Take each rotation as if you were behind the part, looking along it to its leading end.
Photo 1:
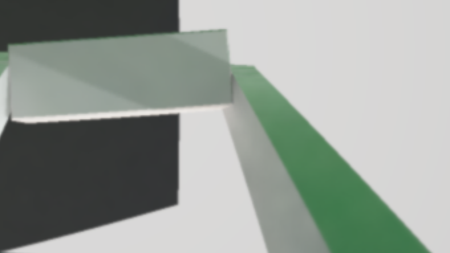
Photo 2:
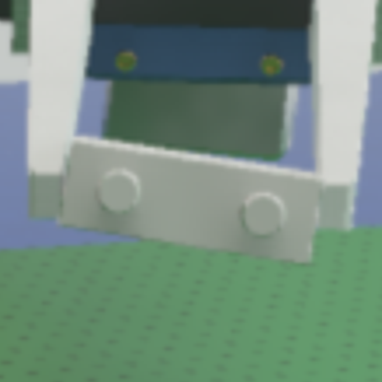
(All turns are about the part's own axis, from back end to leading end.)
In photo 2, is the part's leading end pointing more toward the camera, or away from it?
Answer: toward

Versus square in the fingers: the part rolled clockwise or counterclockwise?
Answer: counterclockwise

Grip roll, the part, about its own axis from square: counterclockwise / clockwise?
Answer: counterclockwise
